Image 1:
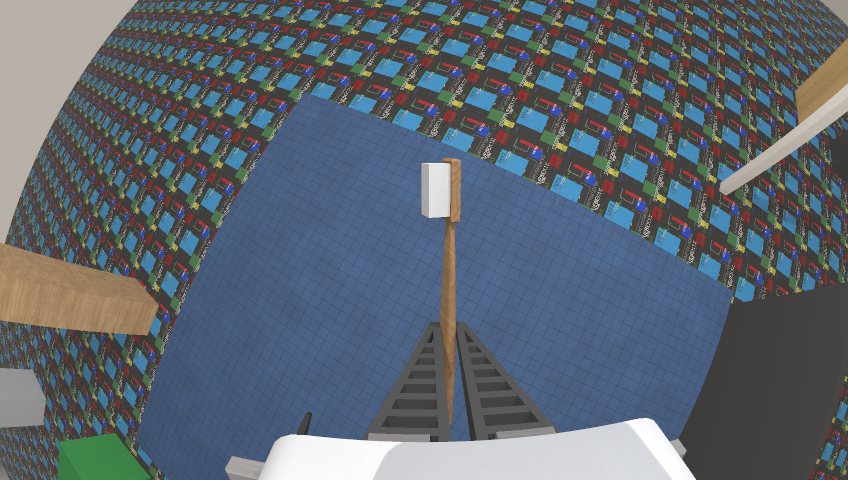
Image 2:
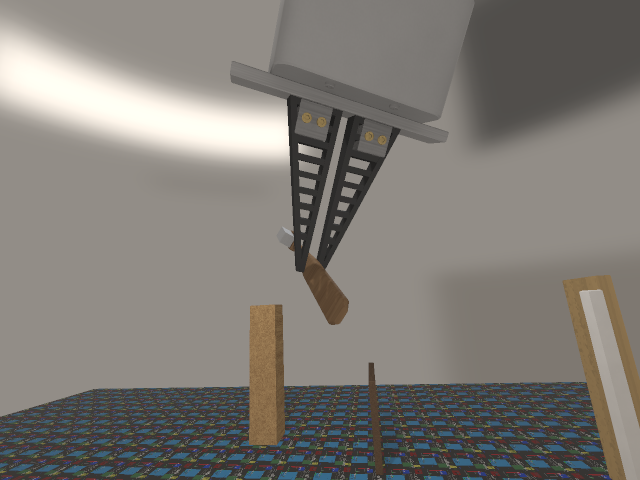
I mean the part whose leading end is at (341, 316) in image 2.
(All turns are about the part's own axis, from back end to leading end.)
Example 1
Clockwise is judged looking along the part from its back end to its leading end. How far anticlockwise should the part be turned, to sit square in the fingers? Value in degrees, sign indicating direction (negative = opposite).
-19
